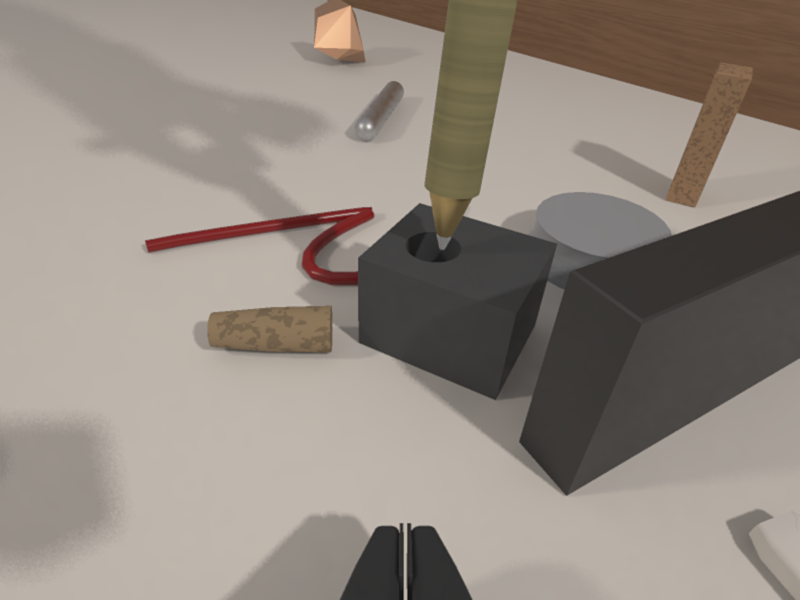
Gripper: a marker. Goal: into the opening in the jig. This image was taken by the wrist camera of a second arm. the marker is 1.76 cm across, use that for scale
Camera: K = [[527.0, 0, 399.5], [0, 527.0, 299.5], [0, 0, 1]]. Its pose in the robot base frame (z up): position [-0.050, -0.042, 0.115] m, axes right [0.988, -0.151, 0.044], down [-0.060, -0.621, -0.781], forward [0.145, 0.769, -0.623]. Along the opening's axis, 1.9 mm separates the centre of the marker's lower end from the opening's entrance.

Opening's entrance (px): x=433, y=246
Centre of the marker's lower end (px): x=442, y=248
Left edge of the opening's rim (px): x=405, y=243
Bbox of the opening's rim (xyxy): [405, 232, 461, 262]
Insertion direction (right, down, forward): [-0.04, 0.78, 0.62]
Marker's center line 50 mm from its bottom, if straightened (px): x=459, y=96
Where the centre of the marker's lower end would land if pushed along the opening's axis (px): x=441, y=253
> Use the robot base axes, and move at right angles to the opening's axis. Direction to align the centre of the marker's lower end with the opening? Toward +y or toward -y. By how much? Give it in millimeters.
+y, 4.3 mm
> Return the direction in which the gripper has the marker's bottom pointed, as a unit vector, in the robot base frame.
[-0.07, -0.09, -0.99]
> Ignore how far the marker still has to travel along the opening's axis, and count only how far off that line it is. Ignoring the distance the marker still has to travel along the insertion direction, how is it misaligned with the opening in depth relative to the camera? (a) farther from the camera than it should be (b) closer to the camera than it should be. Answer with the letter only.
b
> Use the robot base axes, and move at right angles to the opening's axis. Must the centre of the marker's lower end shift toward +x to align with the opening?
No
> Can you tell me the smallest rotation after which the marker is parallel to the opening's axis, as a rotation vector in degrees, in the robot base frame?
[5, -4, 0]
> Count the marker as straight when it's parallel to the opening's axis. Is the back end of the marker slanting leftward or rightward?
It slants rightward.
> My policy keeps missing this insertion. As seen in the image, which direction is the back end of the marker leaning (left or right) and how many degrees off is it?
Right, 3 degrees
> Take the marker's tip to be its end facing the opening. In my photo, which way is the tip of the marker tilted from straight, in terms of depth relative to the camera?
Toward the camera
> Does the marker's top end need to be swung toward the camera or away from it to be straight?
The top end needs to be swung toward the camera.
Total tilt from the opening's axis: 7°
